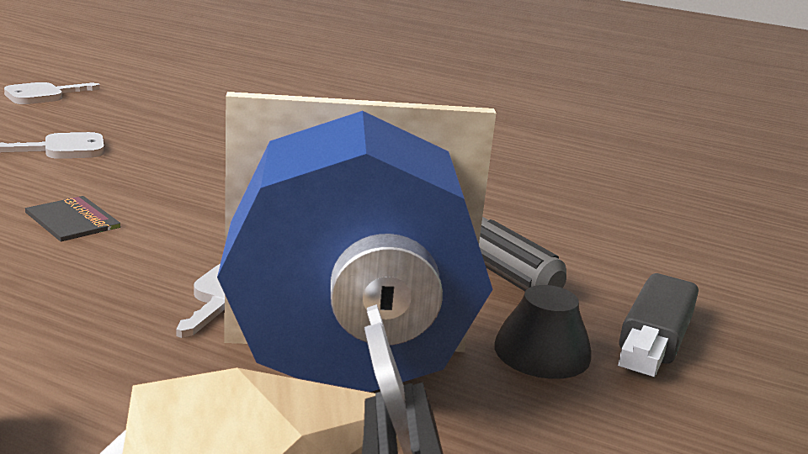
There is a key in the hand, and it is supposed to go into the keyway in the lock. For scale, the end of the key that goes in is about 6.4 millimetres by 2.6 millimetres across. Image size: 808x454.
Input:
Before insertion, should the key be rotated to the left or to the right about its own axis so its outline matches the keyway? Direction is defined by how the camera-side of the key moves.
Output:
Right
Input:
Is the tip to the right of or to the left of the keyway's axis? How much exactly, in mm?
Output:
Left, 4 mm
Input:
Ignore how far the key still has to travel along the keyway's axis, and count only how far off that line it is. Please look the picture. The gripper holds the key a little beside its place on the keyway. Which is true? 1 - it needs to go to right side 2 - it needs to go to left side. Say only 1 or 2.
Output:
1
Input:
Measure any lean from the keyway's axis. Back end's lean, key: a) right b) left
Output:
a
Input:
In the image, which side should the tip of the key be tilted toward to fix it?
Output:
Right
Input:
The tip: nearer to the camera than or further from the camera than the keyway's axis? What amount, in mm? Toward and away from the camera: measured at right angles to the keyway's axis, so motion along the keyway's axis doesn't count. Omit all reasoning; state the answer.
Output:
Further, 1 mm
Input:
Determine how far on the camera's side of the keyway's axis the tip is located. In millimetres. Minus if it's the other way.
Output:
-1
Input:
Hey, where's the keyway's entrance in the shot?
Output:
[386, 298]
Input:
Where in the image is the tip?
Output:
[373, 309]
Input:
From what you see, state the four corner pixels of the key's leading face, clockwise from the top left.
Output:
[367, 307], [376, 304], [379, 310], [369, 314]
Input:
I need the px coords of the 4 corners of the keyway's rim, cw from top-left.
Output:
[381, 285], [394, 286], [392, 310], [379, 309]
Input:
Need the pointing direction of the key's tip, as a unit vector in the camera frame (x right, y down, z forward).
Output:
[-0.15, -0.41, 0.90]
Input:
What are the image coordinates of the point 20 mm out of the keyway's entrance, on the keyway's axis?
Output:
[391, 339]
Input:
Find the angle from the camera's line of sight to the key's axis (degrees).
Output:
30°
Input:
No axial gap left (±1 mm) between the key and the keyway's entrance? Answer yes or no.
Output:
No
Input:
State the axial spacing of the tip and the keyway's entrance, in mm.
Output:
4 mm
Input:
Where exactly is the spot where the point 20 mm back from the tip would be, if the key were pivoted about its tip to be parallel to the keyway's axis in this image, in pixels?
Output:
[376, 351]
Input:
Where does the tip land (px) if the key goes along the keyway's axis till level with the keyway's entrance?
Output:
[372, 301]
